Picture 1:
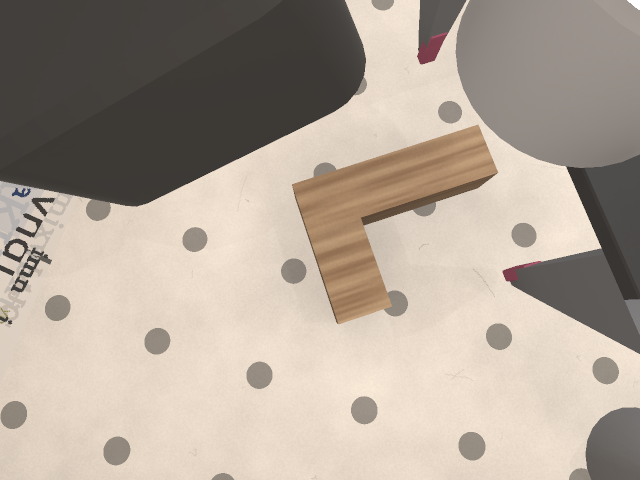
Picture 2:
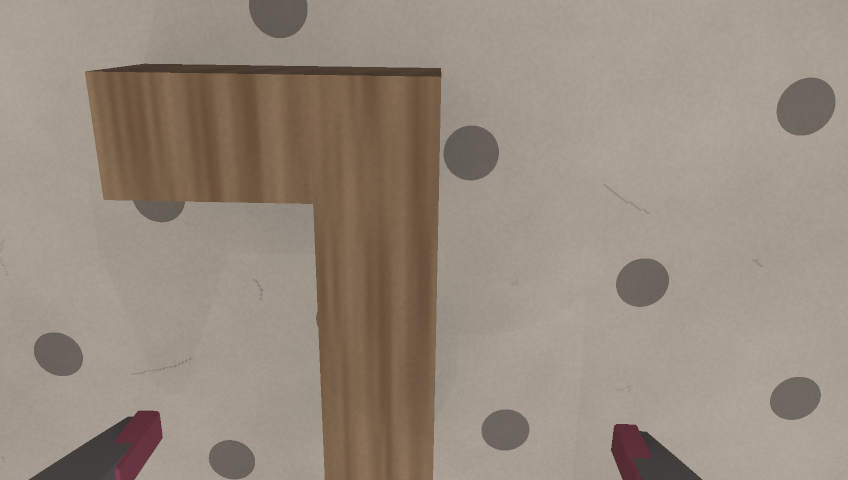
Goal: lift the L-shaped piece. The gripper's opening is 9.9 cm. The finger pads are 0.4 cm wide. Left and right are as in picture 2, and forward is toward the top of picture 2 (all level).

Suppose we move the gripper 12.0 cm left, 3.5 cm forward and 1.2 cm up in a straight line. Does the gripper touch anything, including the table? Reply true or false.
true
